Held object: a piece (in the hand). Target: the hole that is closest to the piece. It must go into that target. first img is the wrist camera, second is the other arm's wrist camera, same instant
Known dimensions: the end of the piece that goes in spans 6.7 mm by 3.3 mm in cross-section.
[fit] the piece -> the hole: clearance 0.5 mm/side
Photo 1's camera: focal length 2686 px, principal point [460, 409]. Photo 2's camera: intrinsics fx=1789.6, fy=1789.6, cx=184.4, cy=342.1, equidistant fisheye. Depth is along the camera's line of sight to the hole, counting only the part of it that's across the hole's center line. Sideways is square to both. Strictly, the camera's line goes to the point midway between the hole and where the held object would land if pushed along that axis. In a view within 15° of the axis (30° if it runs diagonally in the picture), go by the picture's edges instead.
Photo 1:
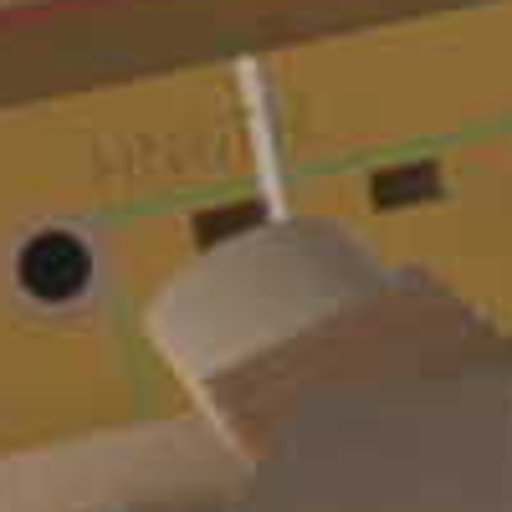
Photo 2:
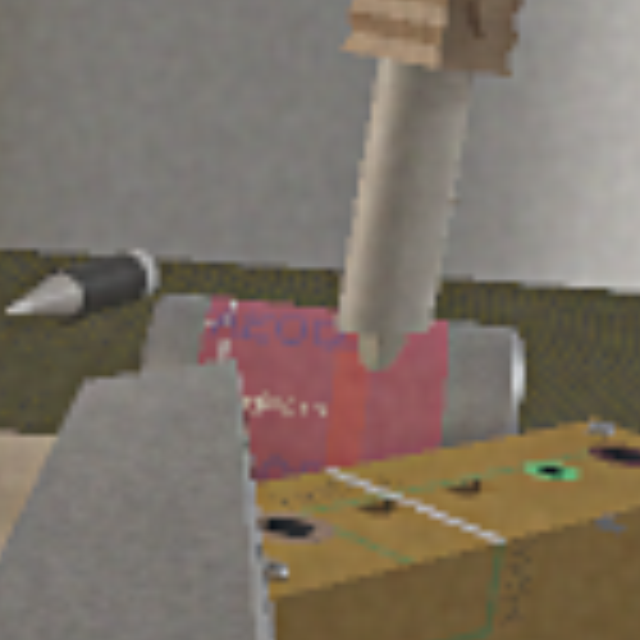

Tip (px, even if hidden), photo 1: [232, 264]
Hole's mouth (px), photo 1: [233, 225]
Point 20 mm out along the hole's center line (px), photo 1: [268, 281]
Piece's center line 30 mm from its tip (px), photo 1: [321, 364]
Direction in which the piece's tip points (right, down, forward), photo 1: [-0.30, -0.31, 0.90]
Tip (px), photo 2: [376, 367]
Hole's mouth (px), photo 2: [385, 507]
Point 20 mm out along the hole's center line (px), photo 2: [402, 358]
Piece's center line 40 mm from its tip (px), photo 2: [429, 55]
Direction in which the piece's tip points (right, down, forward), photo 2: [-0.15, 0.97, 0.20]
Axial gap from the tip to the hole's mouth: 18.7 mm
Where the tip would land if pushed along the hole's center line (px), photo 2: [361, 506]
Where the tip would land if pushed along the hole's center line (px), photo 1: [202, 213]

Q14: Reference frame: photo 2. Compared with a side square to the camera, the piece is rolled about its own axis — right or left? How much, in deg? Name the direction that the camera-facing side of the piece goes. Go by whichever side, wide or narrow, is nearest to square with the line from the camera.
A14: Can't tell exactly from this view: probably between 78 degrees left and 21 degrees left. A closer look or another angle would help.

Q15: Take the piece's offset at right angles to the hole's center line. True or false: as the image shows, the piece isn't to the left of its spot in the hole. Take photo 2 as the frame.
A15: False

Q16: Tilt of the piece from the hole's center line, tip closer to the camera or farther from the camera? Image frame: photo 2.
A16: Closer

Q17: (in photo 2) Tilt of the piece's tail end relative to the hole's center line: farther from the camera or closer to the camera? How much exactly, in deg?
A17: Farther, 2 degrees

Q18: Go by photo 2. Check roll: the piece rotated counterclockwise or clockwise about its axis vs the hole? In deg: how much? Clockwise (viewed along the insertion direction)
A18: Counterclockwise, 13 degrees

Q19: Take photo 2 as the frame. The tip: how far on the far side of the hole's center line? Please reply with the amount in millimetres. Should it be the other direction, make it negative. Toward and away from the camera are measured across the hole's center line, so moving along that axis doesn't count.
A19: -0.6

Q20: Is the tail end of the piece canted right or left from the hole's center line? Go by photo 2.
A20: Right

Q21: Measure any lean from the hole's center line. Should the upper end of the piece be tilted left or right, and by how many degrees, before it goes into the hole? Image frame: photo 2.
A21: Left, 4 degrees

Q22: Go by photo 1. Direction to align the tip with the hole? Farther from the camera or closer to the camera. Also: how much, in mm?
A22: Farther, 2.6 mm

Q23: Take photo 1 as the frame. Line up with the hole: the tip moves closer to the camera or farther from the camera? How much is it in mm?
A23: Farther, 2.6 mm
